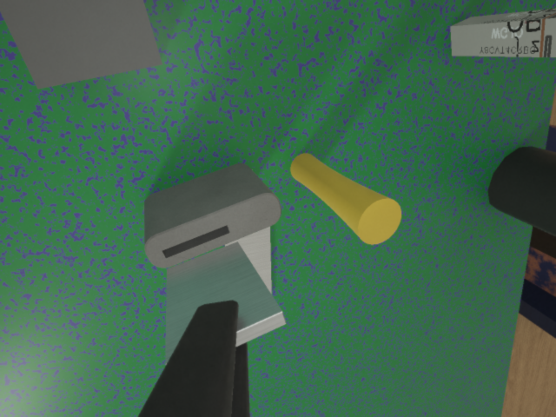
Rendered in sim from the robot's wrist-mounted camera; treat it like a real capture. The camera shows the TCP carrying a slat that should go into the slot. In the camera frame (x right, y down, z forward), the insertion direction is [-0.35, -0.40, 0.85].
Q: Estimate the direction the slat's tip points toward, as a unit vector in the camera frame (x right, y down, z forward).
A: [-0.30, -0.21, 0.93]
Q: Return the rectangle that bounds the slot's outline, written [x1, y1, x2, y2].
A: [161, 225, 230, 258]
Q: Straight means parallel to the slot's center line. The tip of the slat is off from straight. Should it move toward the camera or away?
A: toward
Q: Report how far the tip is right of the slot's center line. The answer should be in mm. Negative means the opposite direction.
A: 1
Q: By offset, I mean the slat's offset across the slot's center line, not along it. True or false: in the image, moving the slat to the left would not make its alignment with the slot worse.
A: True
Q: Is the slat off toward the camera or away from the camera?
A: toward the camera
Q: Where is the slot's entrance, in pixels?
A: (196, 241)
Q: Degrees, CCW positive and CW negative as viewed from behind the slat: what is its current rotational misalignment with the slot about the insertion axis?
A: -2°
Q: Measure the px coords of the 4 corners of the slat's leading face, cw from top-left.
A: (166, 268), (237, 241), (240, 249), (170, 277)
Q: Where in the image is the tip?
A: (204, 258)
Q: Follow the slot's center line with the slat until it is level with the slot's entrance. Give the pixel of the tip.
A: (198, 239)
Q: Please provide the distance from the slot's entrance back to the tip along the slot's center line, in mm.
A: 18 mm
